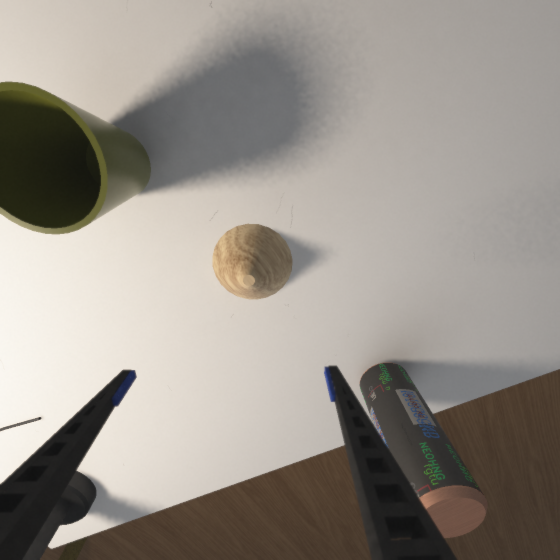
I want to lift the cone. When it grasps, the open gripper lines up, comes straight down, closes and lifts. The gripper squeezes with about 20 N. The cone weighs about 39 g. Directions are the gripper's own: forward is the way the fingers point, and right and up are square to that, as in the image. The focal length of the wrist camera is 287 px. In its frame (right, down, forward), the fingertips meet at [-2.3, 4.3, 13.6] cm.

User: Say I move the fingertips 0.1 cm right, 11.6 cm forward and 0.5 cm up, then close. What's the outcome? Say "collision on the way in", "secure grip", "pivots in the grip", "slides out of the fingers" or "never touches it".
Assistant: slides out of the fingers
